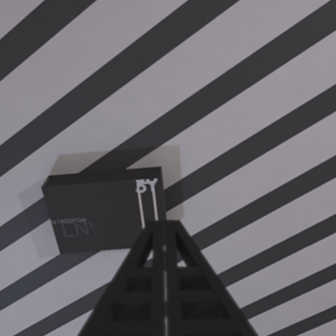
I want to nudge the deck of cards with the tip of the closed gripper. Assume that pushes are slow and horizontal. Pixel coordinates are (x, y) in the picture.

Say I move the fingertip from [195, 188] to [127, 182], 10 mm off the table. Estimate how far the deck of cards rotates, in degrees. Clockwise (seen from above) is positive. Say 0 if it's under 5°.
-22

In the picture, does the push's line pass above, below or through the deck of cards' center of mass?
Above it

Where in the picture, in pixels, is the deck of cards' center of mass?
[109, 211]
